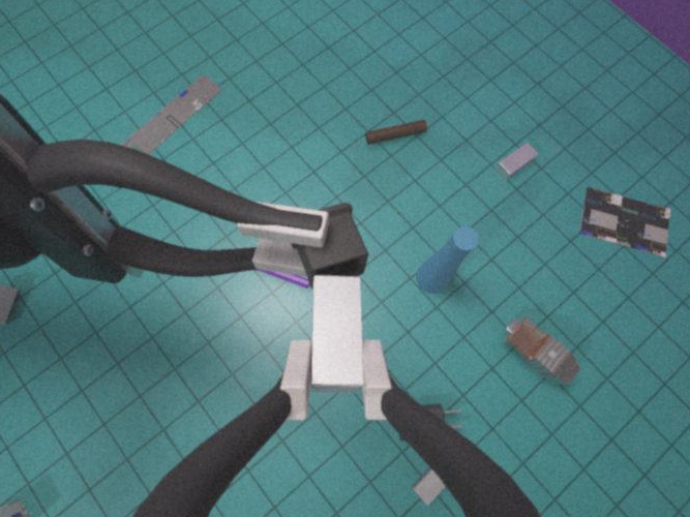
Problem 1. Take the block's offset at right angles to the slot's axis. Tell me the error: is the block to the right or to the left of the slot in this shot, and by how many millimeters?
To the left, 2.8 millimeters

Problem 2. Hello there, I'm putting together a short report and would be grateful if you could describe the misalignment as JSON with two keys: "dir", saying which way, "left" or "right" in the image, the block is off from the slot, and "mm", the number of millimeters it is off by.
{"dir": "left", "mm": 2.8}

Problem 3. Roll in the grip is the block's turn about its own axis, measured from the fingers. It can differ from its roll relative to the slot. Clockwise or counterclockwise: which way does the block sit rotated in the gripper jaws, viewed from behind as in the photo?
Clockwise

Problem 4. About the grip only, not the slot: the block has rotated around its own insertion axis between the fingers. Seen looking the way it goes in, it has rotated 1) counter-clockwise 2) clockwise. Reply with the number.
2

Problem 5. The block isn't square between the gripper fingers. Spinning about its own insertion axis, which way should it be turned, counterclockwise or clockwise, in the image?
counterclockwise

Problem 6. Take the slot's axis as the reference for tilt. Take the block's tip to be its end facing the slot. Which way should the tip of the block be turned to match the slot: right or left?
Left

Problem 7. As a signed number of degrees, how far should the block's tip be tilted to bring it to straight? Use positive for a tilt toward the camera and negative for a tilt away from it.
+5°
